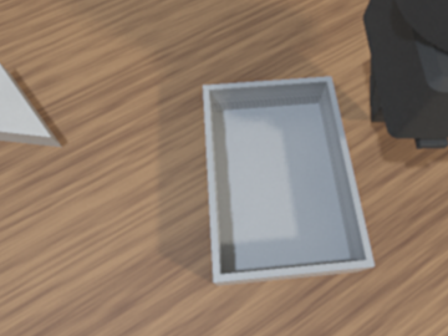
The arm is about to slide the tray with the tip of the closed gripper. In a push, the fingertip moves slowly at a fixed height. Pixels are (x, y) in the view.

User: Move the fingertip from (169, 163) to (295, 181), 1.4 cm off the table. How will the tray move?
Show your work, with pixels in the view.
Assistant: In the view, it goes mostly right.
The center of mass is at (276, 177).
The push's line passes through the center of mass.
Pushing right, through the center of mass, slides it with almost no turn.
Answer: It slides along with almost no turn.
